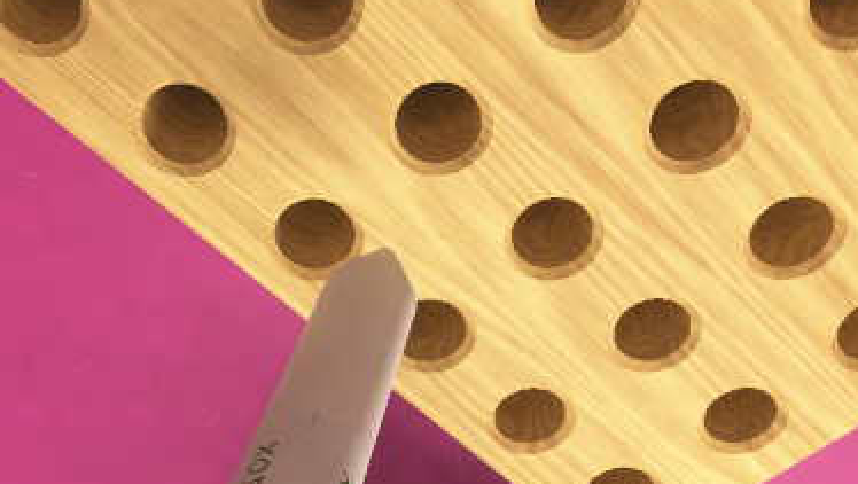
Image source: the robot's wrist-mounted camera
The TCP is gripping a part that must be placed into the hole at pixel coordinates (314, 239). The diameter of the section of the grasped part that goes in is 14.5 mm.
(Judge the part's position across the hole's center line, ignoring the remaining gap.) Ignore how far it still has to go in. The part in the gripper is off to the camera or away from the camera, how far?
To the camera, 9.2 mm.

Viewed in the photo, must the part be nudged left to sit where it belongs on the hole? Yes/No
Yes

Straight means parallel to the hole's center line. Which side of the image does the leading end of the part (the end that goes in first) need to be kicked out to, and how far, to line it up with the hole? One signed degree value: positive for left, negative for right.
12°
